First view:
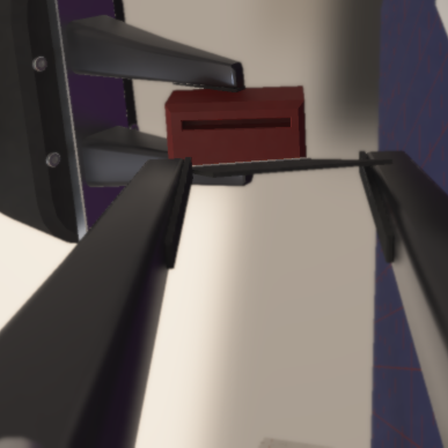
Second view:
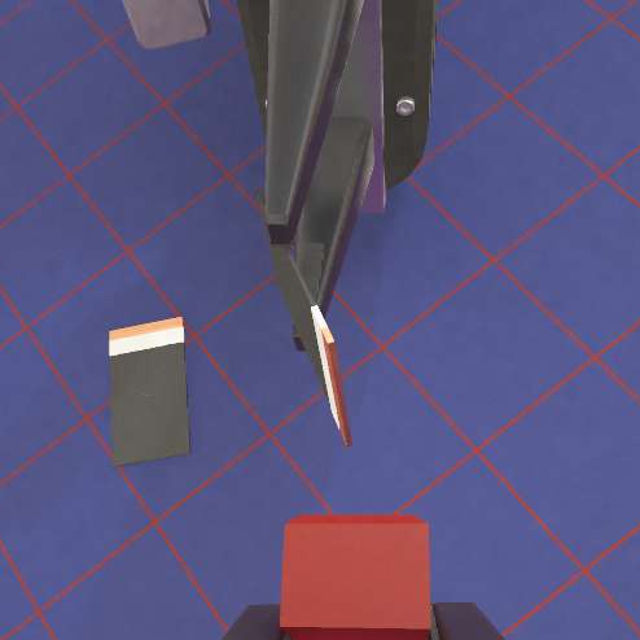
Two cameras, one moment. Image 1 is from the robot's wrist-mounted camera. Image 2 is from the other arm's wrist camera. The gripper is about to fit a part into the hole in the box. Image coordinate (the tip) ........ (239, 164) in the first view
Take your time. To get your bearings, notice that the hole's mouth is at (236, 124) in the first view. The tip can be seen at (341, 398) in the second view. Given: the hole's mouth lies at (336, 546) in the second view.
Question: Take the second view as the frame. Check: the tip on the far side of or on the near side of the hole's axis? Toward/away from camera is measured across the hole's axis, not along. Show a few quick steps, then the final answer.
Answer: The second view: tip at (341, 398), hole at (336, 546)
The first view: tip at (239, 164), hole at (236, 124)
Let g be the gap along the axis, d the offset away from the second view's camera, and s the offset to the right in the second view
s ≈ 0.2 mm
In the second view it looks 26.7 mm out along the axis: 0.97 g - 0.25 d = 26.7
In the first view it looks 2.7 mm across the axis (right is positive): 0.94 d + 0.34 s = 2.7
Solving: g = 28.2 mm, d = 2.8 mm
Answer: Far side
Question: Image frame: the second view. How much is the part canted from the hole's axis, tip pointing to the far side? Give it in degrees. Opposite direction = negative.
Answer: -18
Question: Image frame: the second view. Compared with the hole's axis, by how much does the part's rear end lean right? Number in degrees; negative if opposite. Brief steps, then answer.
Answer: Tip at (341, 398)
50 mm back along its center line: (271, 246)
If it were straight, that would be at (346, 180)
The difference has a component of 75.8 px left
At about 4.64 px/mm, that's 75.8 / 4.64 = 16.3 mm
Its rear end leans asin(16.3 / 50) = 19° that way, so its tip points right
Answer: -19
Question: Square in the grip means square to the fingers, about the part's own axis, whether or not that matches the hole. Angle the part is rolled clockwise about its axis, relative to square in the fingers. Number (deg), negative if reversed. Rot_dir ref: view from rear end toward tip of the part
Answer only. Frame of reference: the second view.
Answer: -2
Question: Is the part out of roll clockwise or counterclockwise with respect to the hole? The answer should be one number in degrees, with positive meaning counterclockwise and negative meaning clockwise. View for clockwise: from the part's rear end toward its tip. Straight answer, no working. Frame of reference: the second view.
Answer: -1
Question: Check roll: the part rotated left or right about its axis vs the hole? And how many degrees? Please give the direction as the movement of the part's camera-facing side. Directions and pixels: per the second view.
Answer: Left, 1°
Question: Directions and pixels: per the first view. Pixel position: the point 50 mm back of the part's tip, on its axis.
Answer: (301, 168)
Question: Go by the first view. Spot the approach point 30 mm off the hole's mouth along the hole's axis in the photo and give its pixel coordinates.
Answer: (226, 167)
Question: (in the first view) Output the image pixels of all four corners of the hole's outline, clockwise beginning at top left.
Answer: (181, 121), (290, 118), (290, 127), (182, 130)
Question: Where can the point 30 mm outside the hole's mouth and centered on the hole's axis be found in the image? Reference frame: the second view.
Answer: (340, 383)
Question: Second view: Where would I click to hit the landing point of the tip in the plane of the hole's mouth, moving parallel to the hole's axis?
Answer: (338, 551)
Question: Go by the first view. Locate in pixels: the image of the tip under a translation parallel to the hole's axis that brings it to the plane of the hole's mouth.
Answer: (246, 123)
